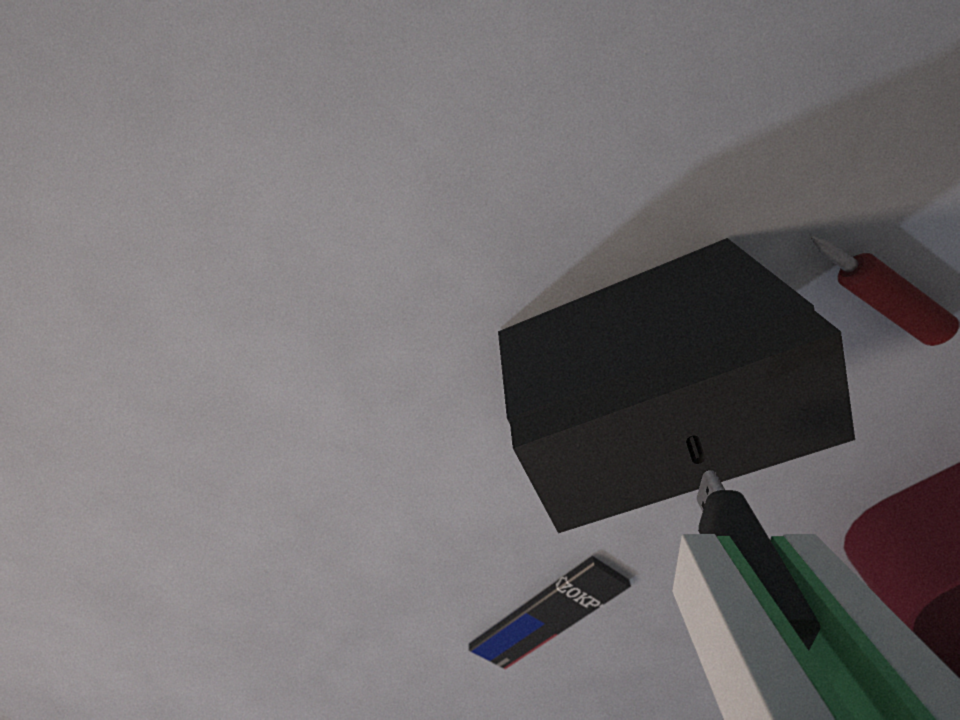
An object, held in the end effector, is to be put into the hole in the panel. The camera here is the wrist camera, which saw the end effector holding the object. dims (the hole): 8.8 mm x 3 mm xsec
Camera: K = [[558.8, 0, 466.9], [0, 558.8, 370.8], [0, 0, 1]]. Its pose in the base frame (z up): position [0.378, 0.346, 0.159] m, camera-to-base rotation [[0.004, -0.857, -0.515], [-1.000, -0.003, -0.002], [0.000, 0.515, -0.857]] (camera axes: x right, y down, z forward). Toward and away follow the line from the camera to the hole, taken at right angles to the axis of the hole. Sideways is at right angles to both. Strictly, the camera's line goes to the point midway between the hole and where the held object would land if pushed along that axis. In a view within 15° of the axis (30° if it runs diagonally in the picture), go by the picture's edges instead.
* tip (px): [705, 485]
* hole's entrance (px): [695, 449]
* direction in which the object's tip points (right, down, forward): [0.00, -0.52, 0.86]
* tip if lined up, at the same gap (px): [727, 507]
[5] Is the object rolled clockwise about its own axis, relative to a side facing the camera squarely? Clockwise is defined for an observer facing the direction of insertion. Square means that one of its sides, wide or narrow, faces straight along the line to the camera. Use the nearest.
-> yes
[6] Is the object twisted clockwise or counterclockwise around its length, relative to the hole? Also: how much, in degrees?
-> 25 degrees clockwise
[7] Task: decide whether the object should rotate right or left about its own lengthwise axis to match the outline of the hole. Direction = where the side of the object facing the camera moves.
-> left
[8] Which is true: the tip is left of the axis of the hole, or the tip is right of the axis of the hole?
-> left
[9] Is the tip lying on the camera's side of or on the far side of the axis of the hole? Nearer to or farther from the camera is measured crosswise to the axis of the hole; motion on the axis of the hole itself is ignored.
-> camera's side
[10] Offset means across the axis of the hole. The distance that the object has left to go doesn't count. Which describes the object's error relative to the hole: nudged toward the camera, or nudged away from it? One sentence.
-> It's nudged toward the camera.
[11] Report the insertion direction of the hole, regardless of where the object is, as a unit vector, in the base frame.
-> [0.00, 0.00, -1.00]
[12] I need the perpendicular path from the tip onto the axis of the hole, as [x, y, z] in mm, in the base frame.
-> [-5.8, -5.7, 0.0]
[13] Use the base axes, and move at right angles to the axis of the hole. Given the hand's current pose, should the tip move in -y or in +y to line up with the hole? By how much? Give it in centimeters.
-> 0.6 cm -y
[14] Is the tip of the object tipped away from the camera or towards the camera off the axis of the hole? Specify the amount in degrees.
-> 0 degrees
